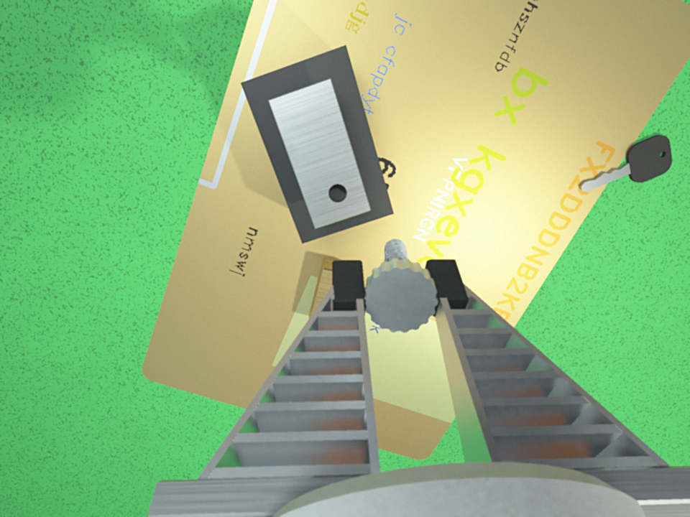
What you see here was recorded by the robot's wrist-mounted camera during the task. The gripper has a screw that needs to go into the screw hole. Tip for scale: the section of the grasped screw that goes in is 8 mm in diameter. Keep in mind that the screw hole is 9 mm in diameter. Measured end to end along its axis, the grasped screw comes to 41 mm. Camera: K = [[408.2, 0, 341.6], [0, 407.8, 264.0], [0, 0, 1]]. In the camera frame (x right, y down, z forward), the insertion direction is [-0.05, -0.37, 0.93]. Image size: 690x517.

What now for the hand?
Tilt the screw's rear end 8 degrees right, pivoting on its leading end. Move the screw 18.1 mm left and 8.2 mm toward the top of the picture. Then push it straight in.
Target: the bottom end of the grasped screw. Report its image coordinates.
(395, 248)
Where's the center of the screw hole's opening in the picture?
(337, 193)
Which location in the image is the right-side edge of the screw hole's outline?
(347, 193)
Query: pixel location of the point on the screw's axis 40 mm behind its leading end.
(400, 299)
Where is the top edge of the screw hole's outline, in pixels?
(337, 183)
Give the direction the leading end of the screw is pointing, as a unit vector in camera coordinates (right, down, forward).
[0.09, -0.37, 0.93]
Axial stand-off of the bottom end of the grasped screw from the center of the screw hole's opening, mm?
Unclear from nearly end-on: about 44 to 64 mm. A look from the side would help.
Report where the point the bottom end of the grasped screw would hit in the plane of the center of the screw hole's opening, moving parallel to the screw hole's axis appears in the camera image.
(375, 209)
